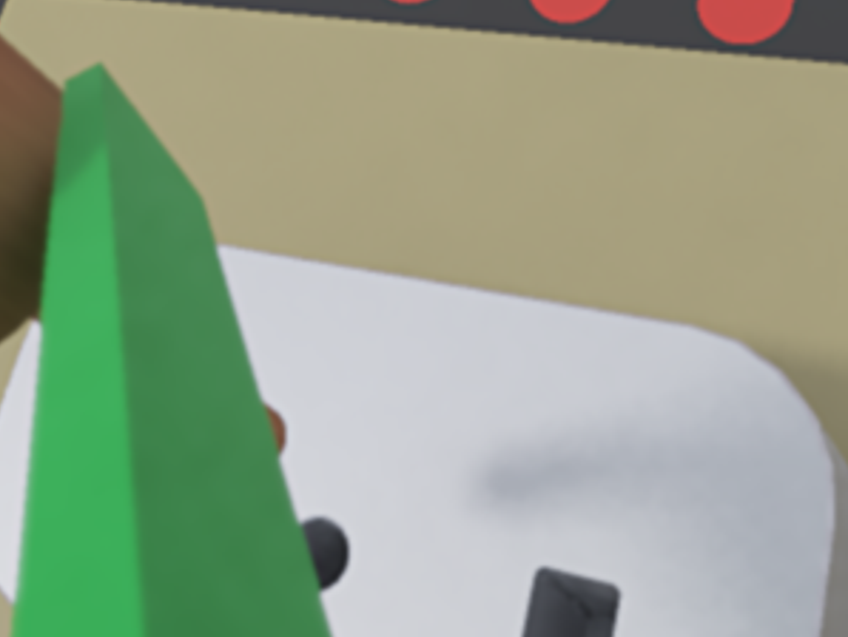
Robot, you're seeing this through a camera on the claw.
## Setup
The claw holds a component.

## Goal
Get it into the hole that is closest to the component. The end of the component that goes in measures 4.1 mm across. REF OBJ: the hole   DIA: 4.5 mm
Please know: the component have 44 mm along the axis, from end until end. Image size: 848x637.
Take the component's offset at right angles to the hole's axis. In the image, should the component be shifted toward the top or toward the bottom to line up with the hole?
Toward the bottom
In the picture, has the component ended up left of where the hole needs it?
No
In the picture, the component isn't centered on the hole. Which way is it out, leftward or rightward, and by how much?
Rightward, 2.5 mm
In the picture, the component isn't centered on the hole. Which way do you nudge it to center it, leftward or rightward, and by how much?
Leftward, 2.5 mm
